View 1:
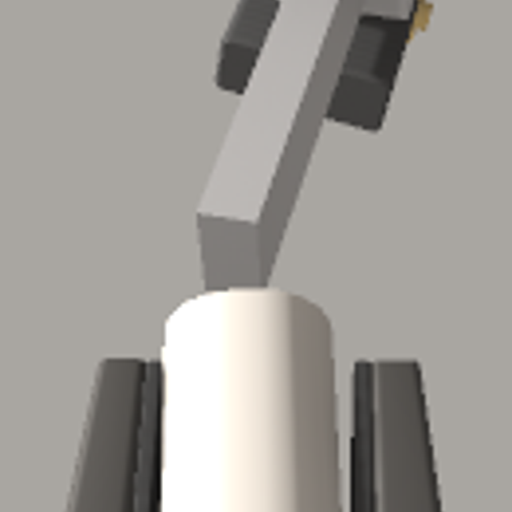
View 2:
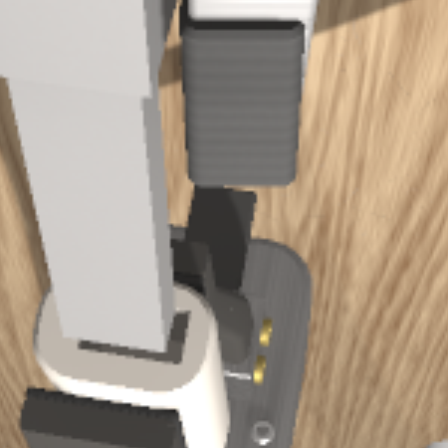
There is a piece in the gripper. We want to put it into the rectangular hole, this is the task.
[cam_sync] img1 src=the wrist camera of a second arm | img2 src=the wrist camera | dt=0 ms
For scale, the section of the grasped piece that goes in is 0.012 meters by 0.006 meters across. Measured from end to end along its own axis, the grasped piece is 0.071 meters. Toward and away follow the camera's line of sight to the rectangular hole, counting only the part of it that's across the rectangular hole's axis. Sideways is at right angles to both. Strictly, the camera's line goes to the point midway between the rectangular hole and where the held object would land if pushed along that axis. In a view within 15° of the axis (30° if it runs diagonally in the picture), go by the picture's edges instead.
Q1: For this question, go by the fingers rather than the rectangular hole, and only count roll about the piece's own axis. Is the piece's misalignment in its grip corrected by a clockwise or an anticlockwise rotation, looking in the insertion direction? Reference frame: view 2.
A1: Anticlockwise

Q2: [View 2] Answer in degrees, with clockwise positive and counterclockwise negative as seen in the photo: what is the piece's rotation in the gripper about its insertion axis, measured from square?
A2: +10°

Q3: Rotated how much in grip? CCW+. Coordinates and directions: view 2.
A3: -10°

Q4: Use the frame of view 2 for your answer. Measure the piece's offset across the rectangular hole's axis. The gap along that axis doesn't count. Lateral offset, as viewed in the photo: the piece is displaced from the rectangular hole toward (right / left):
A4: Left

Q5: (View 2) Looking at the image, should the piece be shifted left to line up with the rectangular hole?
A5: No

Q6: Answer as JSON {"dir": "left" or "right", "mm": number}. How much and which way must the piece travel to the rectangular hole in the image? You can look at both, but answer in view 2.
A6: {"dir": "right", "mm": 1.3}

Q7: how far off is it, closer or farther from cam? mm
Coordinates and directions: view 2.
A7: closer, 2.1 mm

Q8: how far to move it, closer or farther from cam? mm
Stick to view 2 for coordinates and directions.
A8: farther, 2.1 mm

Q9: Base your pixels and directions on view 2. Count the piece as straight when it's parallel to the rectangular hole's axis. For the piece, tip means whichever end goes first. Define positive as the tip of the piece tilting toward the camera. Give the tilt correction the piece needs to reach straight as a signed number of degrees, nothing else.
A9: -14

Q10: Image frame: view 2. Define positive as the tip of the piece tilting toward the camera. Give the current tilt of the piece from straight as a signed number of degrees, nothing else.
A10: 14

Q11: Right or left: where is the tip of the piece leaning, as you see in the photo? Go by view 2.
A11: left

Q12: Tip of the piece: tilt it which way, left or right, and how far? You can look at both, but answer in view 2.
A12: 7° to the right

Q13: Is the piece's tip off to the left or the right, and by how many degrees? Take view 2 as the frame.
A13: The left, 7°
